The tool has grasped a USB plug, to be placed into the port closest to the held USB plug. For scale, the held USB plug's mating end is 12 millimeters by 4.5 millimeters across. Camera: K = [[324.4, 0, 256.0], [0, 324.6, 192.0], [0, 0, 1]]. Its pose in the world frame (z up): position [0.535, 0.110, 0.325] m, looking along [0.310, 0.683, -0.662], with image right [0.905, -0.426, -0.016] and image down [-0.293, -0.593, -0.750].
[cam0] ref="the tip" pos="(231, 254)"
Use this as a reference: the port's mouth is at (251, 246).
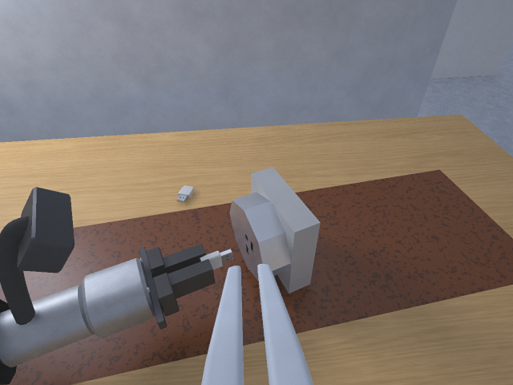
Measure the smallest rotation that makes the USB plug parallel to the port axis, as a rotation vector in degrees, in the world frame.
[0, 0, 0]
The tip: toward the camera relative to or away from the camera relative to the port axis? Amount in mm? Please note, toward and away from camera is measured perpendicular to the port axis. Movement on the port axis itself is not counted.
Unclear from this view: somewhere between 11.0 mm toward and 7.0 mm away. I'd look again from closer, or from another side.
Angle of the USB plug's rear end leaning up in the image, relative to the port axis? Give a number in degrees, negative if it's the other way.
0
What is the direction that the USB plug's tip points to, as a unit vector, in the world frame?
[1.00, 0.00, 0.00]
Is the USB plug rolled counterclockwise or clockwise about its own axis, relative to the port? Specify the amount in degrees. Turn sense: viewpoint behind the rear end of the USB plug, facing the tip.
Hard to tell from this view: probably between 33° clockwise and 6° counterclockwise. I'd look again from closer, or from another side.
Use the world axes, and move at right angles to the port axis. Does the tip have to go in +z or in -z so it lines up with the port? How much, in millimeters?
-z, 0.1 mm
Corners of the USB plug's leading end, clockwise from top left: (230, 248), (232, 252), (232, 259), (231, 256)
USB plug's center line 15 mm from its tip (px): (217, 259)
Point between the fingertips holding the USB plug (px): (208, 263)
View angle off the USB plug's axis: 80°
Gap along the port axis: 22.3 mm
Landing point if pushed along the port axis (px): (251, 246)
